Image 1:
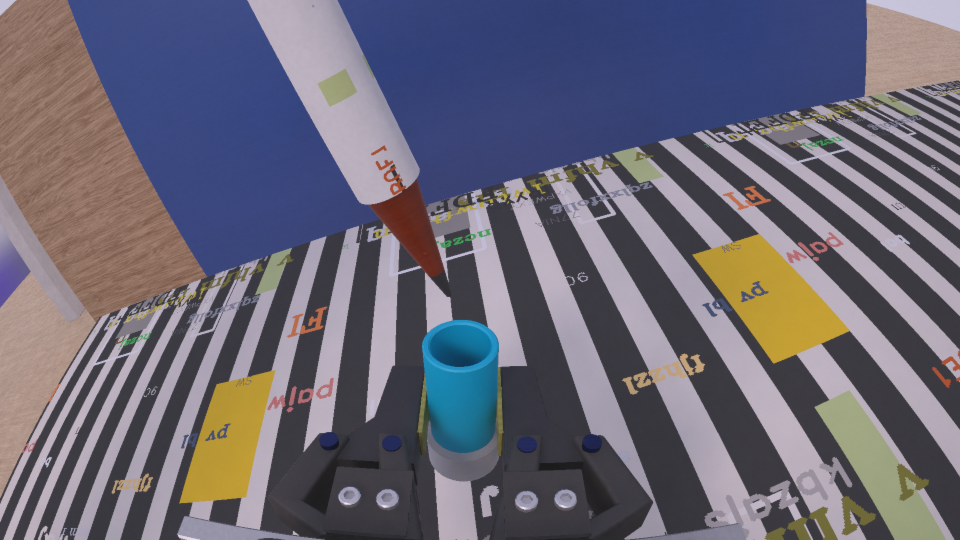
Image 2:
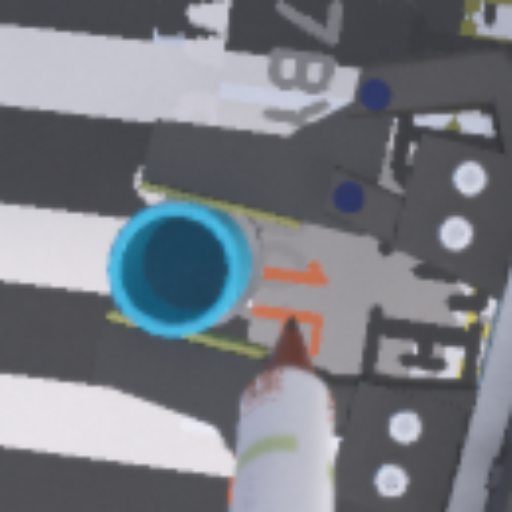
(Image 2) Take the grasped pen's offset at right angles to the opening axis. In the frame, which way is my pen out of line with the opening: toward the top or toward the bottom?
bottom

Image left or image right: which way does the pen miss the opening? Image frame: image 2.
Image right

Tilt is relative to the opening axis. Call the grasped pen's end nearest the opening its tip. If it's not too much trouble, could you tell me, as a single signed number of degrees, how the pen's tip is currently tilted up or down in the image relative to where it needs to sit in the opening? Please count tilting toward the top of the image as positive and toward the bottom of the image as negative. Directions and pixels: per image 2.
+20.9°

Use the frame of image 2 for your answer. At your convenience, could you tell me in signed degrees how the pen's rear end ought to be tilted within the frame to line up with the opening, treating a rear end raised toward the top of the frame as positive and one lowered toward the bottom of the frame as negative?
+20.9°
